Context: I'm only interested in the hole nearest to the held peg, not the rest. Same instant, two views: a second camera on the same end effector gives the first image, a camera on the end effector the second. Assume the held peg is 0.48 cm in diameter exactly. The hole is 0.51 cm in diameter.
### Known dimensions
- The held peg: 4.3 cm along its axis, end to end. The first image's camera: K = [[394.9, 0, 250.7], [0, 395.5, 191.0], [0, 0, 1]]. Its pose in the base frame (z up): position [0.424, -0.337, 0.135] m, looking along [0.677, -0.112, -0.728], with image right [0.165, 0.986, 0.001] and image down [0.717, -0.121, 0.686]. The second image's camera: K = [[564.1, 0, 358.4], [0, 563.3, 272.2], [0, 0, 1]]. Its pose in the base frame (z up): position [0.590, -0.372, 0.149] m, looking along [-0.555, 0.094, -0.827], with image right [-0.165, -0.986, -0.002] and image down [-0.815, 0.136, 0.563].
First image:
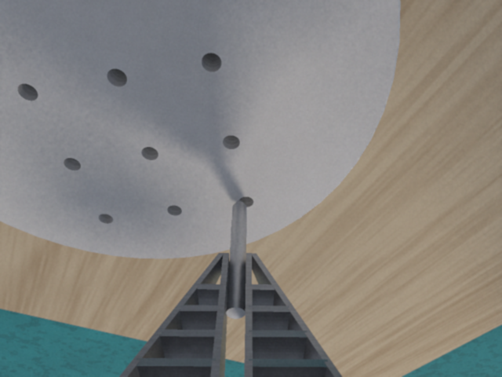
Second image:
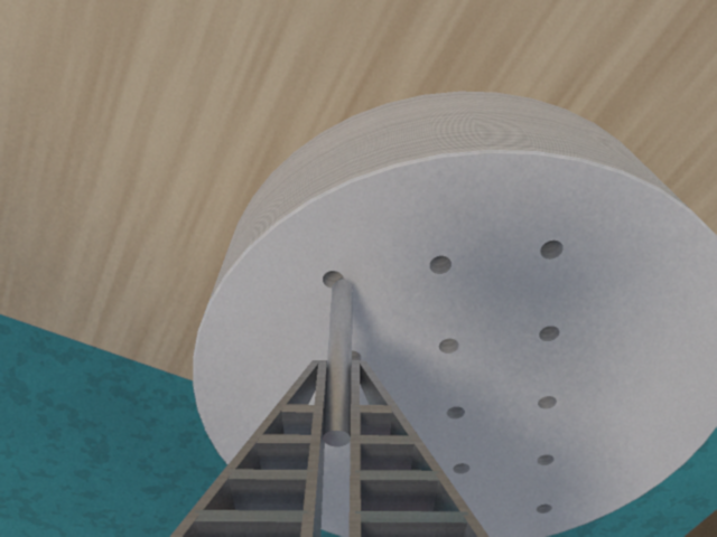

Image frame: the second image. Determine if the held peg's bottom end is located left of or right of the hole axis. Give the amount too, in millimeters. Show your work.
Leading end at [342, 280], hole at [333, 279]
Gap along the axis ≈ 0.2 mm
Pushed straight in, it lands at [342, 280]
Its miss has a component of 9.2 px right
Scale that way ≈ 4.28 px/mm
Offset = 9.2 / 4.28 = 2.1 mm
Final answer: 2.1 mm right
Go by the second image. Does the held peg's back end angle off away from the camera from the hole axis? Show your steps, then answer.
Leading end at [342, 280]
30 mm back along its center line: [338, 380]
If it were straight, that would be at [338, 371]
The difference has a component of 9.0 px away from the camera
At about 3.79 px/mm, that's 9.0 / 3.79 = 2.4 mm
Its back end leans asin(2.4 / 30) = 5° that way, so its leading end points toward the camera
Final answer: Yes
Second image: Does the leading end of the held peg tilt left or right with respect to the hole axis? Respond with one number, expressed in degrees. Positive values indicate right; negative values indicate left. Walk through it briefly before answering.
Leading end at [342, 280]
30 mm back along its center line: [338, 380]
If it were straight, that would be at [338, 371]
The difference has a component of 1.1 px right
At about 5.25 px/mm, that's 1.1 / 5.25 = 0.2 mm
Its back end leans asin(0.2 / 30) = 0° that way
Final answer: 0
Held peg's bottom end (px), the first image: [239, 202]
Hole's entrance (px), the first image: [246, 201]
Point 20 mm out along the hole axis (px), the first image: [245, 248]
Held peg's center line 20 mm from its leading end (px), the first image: [238, 245]
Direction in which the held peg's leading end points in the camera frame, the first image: [0.00, -0.63, 0.78]
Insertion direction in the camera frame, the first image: [0.00, -0.69, 0.73]
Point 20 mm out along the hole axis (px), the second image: [329, 335]
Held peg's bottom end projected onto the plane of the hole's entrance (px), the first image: [239, 201]
